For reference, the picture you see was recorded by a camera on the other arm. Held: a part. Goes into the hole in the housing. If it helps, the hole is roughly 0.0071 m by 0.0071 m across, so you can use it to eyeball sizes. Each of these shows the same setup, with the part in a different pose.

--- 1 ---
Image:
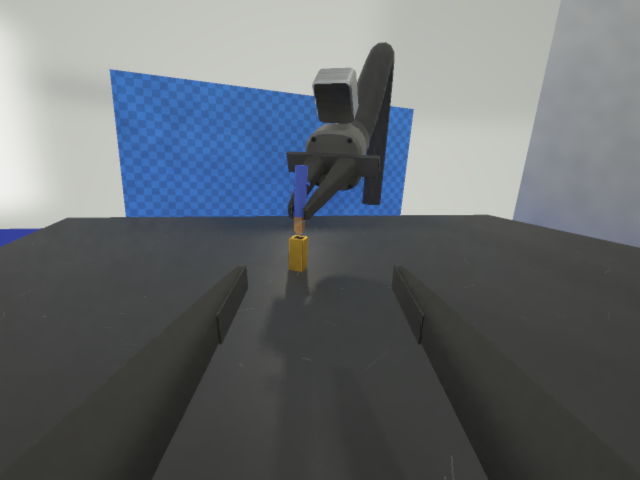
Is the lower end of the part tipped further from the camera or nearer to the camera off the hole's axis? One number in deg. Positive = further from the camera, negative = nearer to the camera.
0.0

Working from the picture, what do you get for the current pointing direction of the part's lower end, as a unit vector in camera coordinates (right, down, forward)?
[-0.06, 0.97, 0.25]

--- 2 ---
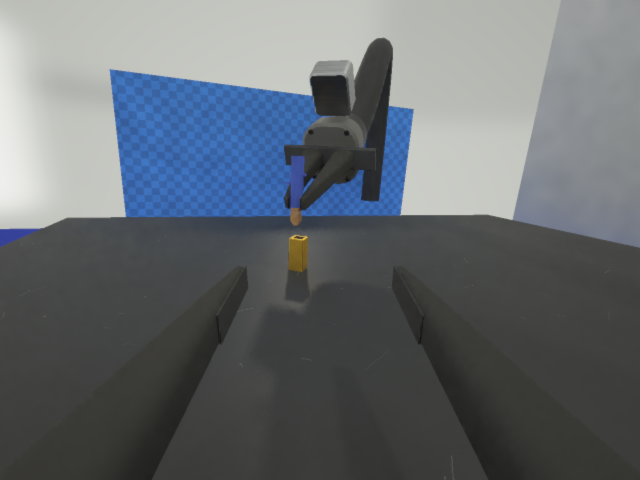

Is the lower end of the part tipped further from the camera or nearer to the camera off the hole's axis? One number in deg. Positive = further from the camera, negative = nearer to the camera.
0.0

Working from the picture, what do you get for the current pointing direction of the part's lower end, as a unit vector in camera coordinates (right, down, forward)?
[-0.06, 0.97, 0.25]

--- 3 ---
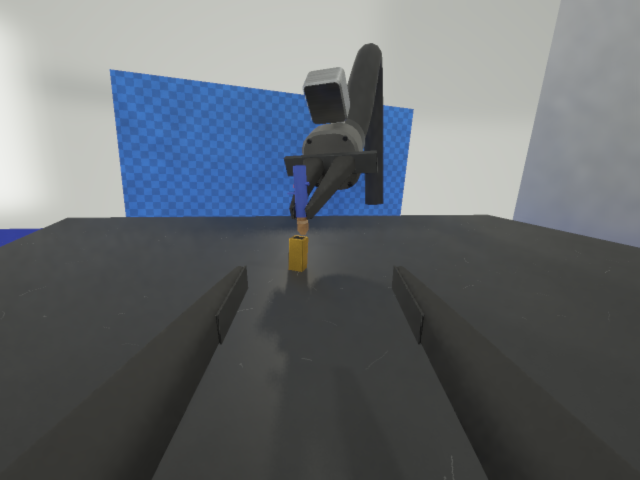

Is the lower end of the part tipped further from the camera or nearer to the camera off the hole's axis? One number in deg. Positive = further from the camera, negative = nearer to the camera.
-1.9

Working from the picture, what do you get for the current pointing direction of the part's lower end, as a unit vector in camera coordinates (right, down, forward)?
[0.05, 0.97, 0.23]

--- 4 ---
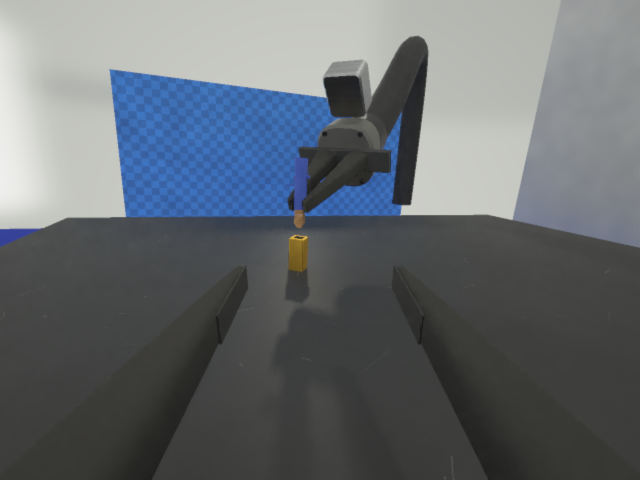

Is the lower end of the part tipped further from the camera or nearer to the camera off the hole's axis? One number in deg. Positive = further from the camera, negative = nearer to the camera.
-3.0

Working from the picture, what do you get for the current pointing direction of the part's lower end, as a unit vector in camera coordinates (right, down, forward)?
[-0.05, 0.98, 0.20]

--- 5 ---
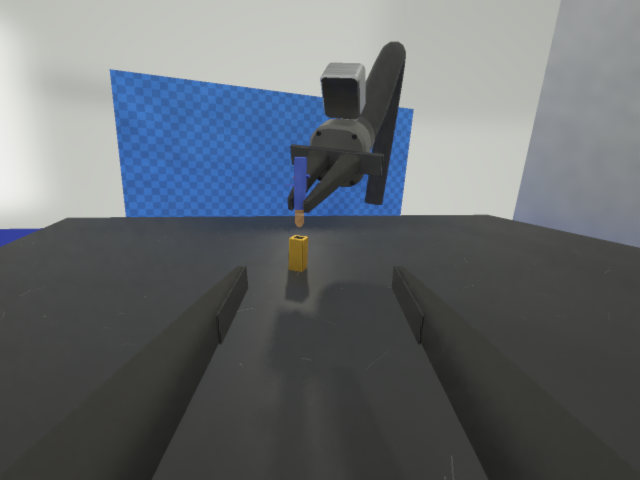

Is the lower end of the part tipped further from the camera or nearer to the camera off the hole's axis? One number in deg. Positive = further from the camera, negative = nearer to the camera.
2.9

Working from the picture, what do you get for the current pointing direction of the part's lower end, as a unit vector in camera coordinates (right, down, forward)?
[-0.04, 0.95, 0.30]

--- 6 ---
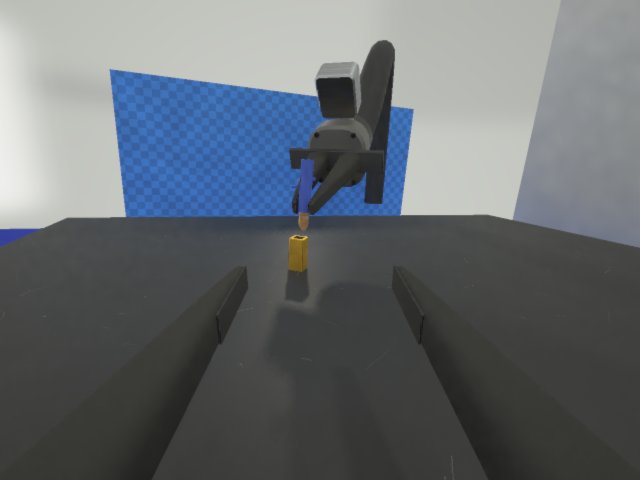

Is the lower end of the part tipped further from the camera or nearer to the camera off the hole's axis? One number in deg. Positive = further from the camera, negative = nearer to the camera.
0.8

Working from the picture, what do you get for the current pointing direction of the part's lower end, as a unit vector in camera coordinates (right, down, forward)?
[-0.08, 0.96, 0.27]

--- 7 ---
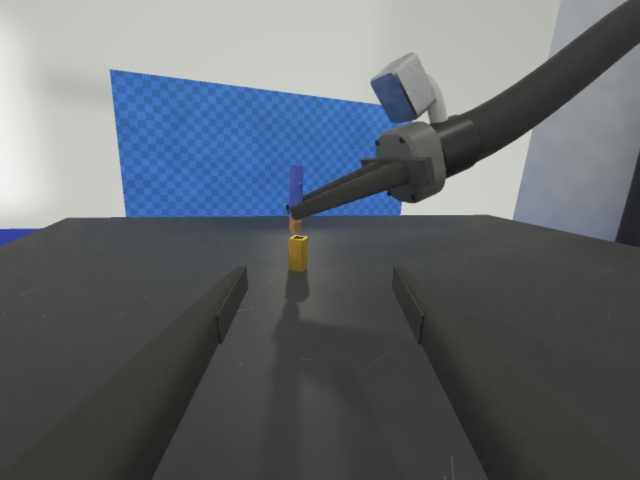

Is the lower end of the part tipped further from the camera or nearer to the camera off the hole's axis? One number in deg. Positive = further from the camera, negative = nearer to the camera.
0.1

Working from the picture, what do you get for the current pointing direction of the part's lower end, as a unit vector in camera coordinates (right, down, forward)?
[-0.05, 0.97, 0.26]

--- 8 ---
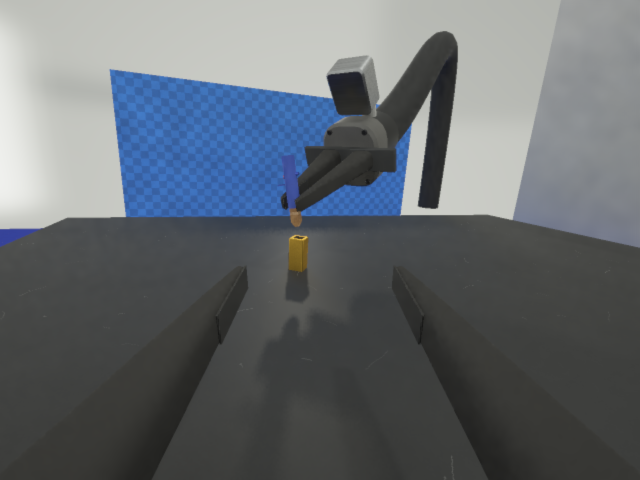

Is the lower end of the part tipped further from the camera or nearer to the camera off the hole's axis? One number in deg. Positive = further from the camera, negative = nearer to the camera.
-4.6

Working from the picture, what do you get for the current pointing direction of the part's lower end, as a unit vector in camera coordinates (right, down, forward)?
[0.12, 0.98, 0.19]
